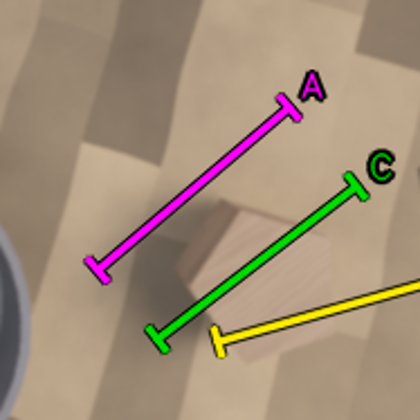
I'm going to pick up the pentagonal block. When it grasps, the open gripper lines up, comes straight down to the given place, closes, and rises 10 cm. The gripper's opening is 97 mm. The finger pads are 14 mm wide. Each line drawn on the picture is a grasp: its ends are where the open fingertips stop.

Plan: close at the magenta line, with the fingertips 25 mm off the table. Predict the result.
The fingers miss it, and close on air.
